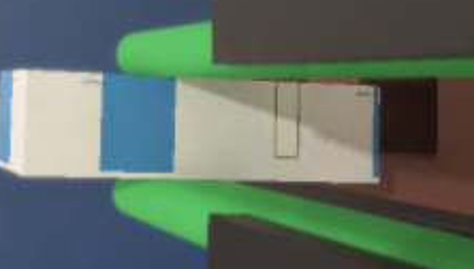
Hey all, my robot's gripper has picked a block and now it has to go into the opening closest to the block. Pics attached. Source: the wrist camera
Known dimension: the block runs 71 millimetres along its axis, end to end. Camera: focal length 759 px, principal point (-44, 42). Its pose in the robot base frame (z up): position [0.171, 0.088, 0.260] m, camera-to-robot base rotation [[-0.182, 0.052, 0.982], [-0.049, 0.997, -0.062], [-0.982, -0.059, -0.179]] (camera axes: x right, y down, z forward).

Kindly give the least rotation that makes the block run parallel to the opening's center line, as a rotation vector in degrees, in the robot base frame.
[0, 0, 0]

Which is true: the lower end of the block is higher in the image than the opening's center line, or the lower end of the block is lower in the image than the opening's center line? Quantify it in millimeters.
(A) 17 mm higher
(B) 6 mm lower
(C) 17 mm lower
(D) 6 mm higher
B

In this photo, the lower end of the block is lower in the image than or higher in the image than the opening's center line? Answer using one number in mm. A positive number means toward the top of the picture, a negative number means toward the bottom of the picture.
-6

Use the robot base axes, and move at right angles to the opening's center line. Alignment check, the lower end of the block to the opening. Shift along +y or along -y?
-y

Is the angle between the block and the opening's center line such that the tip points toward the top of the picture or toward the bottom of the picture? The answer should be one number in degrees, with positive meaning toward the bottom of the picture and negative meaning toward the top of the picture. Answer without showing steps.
0

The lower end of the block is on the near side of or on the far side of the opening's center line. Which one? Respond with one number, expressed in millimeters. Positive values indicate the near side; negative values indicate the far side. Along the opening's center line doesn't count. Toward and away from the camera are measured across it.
0

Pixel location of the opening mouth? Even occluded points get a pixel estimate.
(392, 103)

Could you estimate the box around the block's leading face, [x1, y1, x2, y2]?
[317, 86, 381, 182]

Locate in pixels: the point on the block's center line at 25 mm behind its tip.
(234, 127)

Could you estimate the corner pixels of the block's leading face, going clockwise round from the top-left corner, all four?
(318, 86), (381, 86), (380, 182), (317, 171)

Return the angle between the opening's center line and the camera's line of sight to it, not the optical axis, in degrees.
50

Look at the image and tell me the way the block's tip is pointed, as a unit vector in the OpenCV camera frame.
[0.98, 0.05, 0.18]

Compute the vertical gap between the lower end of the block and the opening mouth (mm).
11

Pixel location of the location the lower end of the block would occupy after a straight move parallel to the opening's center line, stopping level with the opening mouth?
(393, 133)
